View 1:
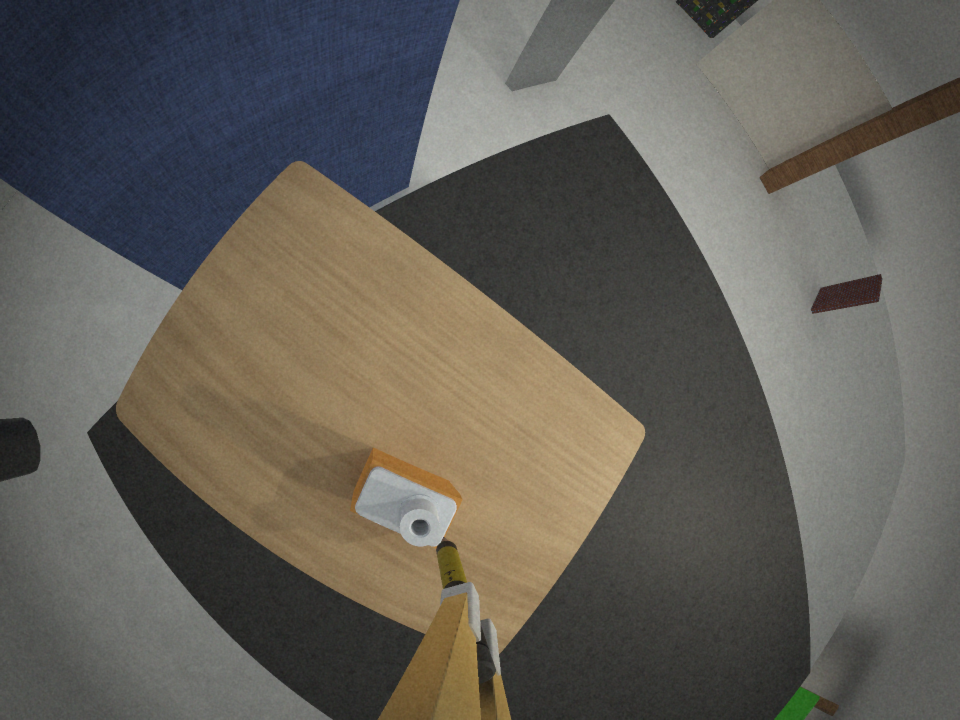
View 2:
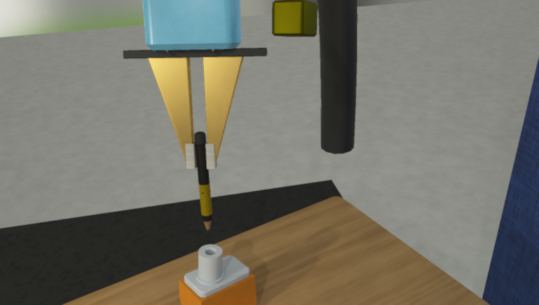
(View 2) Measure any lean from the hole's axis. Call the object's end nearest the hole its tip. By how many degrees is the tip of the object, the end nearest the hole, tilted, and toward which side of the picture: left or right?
5.2° to the right
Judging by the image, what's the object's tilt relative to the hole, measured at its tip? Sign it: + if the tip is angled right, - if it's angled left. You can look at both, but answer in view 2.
5.2°
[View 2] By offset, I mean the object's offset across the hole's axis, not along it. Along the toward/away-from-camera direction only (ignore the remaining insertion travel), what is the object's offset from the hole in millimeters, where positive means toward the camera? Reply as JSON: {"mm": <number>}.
{"mm": 11.7}
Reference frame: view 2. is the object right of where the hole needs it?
no
